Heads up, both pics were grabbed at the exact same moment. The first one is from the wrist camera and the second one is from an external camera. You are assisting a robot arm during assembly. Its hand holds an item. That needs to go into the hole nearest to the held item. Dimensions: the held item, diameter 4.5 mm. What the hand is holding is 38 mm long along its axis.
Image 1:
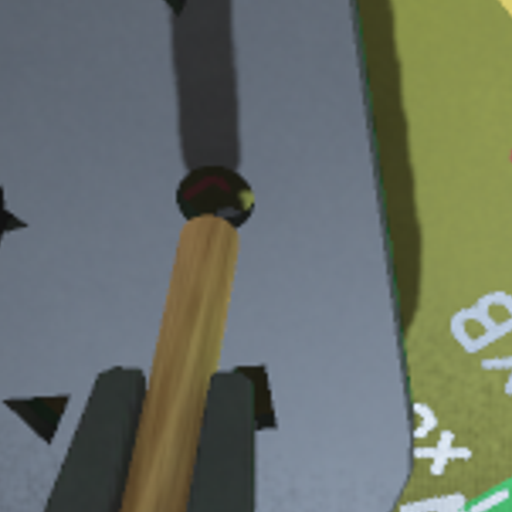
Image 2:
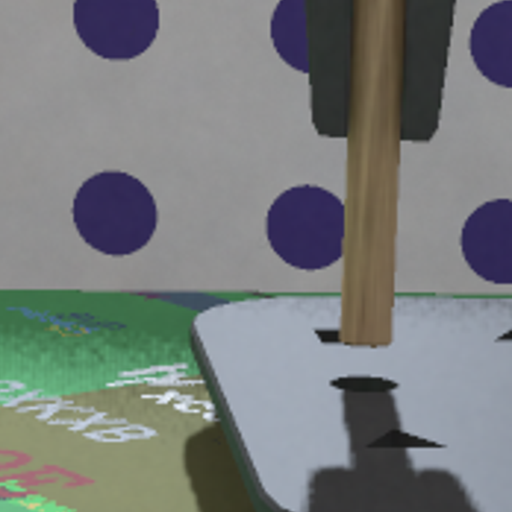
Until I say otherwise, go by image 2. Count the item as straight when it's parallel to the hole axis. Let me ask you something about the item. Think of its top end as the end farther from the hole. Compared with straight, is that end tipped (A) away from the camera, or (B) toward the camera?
A
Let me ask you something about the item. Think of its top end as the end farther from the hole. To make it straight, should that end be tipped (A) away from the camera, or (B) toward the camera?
B
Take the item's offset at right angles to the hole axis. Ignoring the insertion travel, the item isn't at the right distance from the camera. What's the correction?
Bring it closer to the camera.
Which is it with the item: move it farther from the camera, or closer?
Move it closer to the camera, 1.4 mm.
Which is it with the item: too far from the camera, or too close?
Too far from the camera, 1.4 mm.
